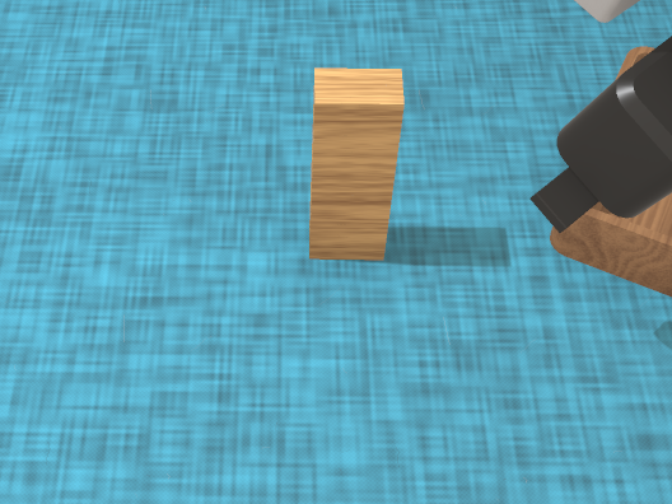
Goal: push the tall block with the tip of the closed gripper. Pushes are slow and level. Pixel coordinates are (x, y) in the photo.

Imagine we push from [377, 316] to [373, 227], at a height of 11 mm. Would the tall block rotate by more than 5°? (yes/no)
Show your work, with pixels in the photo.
In the photo, it goes mostly up.
The center of mass is at [351, 171]. Projected to the push's height, it's at [346, 231].
The push's line passes right of the center of mass.
Pushing up, right of the center of mass, turns it counterclockwise.
Answer: yes
